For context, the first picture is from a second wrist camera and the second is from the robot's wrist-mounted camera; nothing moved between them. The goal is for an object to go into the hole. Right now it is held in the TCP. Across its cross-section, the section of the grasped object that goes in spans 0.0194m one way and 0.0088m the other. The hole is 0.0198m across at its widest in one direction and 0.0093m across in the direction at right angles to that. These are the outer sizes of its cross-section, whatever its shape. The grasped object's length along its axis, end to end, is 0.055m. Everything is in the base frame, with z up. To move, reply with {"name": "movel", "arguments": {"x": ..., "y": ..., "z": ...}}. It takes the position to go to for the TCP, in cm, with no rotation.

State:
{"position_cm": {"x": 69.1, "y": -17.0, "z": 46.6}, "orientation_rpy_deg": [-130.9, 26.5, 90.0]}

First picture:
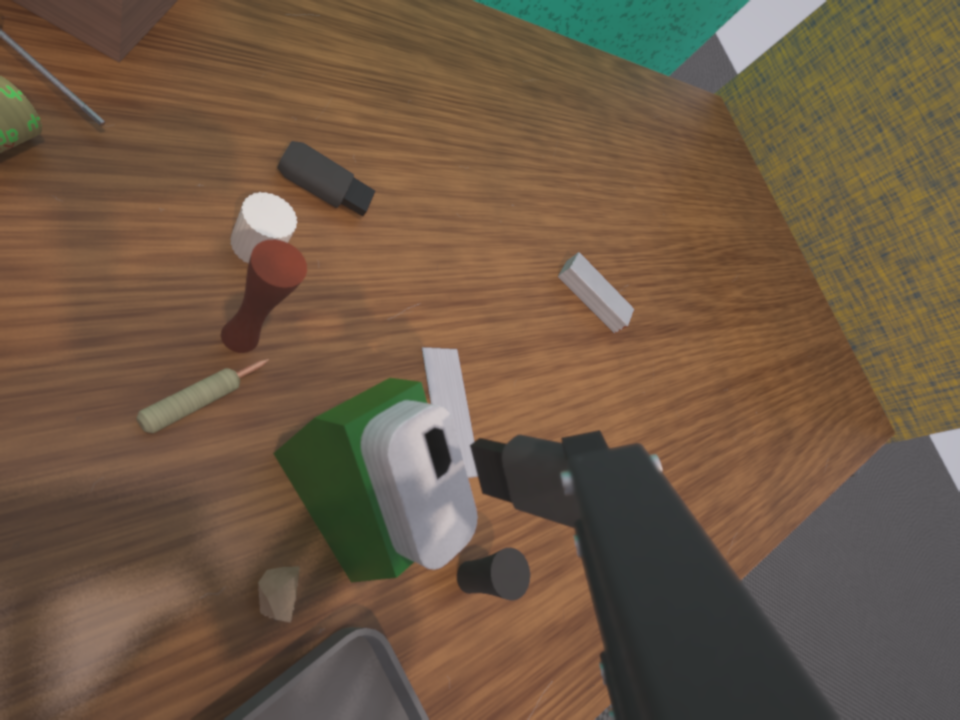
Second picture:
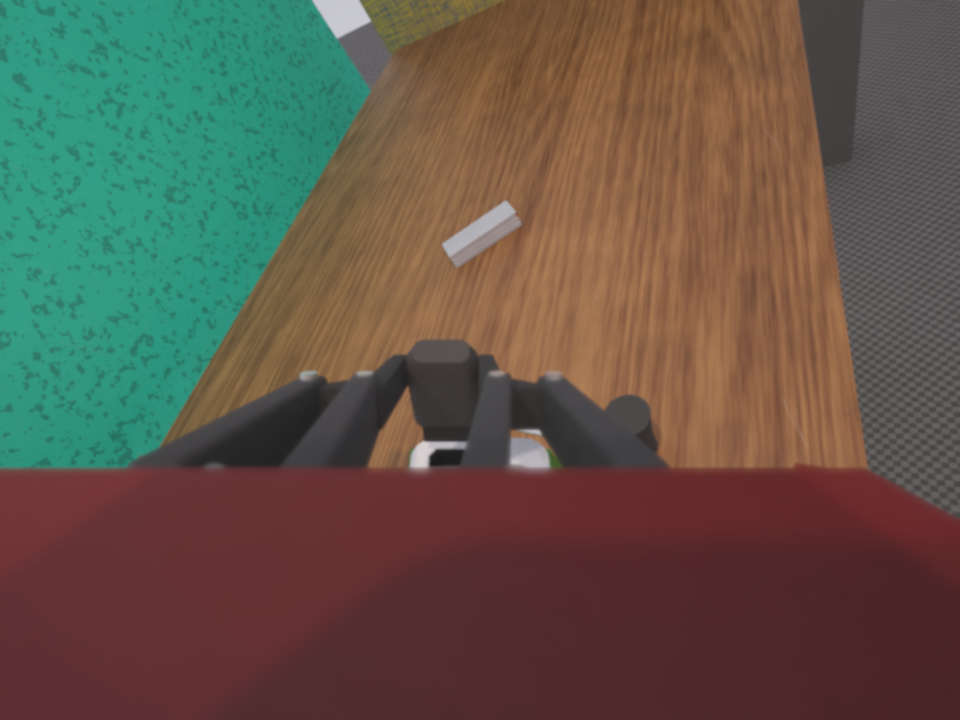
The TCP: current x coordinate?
69.1
